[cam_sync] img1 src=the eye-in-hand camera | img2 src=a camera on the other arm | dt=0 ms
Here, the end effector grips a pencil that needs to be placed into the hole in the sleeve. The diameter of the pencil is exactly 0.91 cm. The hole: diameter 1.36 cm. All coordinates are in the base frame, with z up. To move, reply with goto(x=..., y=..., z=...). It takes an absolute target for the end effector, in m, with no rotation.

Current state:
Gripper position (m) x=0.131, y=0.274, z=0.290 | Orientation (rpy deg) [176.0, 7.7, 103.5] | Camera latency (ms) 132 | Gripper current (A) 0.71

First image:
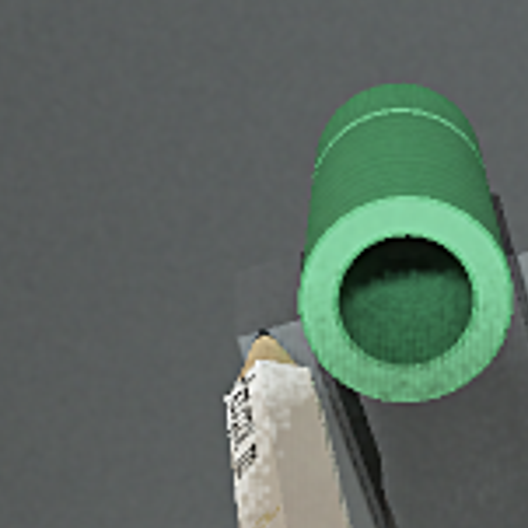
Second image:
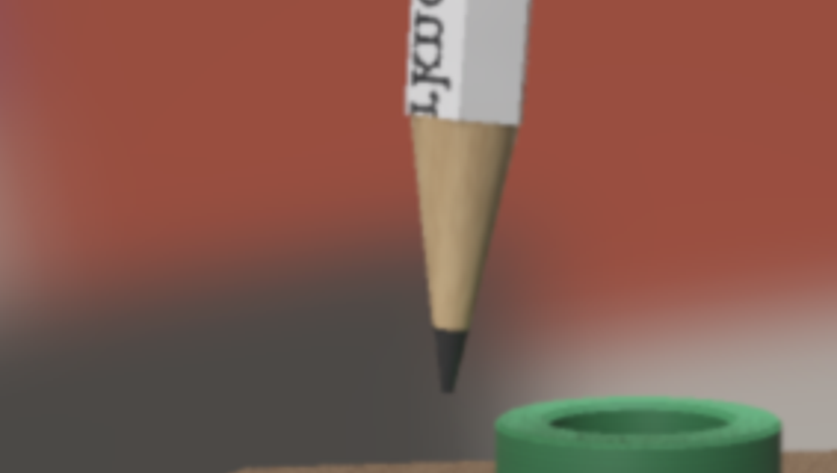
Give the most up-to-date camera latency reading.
132 ms

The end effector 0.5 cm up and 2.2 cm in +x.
goto(x=0.153, y=0.274, z=0.295)
